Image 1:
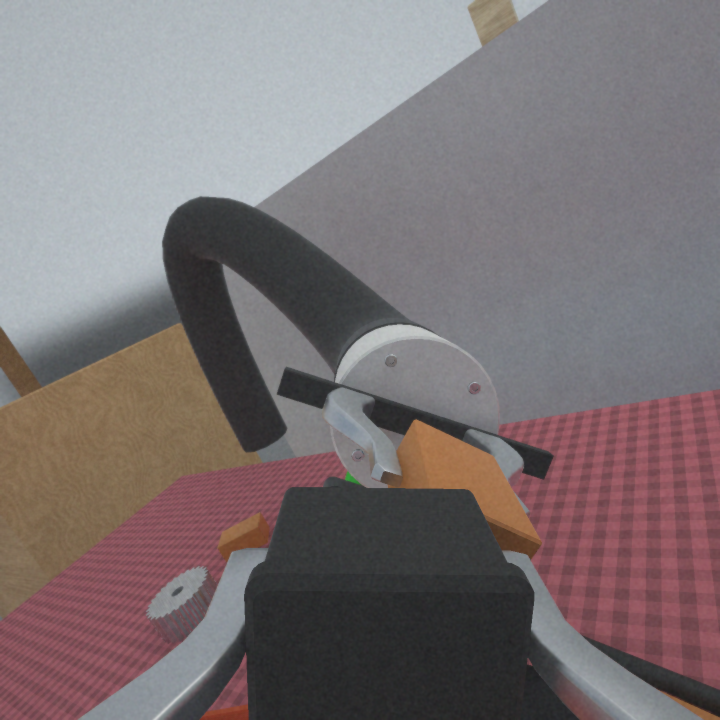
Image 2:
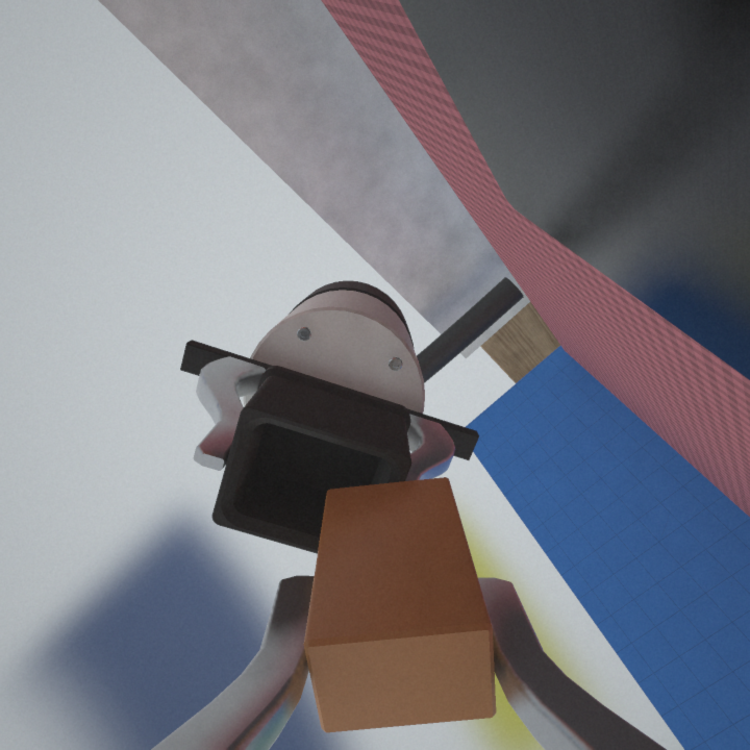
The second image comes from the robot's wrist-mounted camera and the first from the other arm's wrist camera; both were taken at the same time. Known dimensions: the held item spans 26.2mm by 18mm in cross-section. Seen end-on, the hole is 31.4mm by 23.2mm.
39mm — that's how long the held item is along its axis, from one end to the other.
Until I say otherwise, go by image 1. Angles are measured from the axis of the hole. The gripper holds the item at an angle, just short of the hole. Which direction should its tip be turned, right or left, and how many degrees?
Right, 2 degrees

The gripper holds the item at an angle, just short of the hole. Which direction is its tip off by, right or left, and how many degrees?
Left, 2 degrees

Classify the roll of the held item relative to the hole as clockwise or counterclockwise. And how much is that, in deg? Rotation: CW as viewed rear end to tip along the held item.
Counterclockwise, 25 deg

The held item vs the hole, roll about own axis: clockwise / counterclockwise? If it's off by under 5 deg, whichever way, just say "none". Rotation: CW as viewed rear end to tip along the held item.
Counterclockwise

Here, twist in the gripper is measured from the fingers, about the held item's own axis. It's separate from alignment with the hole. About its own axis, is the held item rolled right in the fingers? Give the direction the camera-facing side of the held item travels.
Yes

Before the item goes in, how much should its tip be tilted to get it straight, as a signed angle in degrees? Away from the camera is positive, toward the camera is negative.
-2°

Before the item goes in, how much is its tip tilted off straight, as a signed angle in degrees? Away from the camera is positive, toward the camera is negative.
+2°

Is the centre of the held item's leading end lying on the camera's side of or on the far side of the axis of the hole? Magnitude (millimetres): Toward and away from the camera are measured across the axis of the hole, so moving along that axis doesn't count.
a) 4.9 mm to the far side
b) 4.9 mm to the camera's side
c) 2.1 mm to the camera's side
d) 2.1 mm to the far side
a
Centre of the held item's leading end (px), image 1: (467, 552)
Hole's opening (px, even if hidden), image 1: (377, 553)
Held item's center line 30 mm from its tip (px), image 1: (444, 479)
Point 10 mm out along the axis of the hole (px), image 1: (375, 526)
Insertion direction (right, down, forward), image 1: [0.01, 0.21, -0.98]
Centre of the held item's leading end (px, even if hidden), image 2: (391, 517)
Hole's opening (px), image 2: (309, 491)
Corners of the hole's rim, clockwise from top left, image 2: (253, 422), (395, 466), (361, 555), (226, 515)
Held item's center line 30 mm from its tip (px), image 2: (399, 629)
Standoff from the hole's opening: 1.0 mm
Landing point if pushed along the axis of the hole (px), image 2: (391, 515)
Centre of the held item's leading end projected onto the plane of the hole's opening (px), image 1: (468, 555)

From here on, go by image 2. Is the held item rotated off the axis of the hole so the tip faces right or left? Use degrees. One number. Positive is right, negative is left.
-1

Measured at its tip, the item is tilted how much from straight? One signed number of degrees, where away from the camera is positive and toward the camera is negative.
-3°
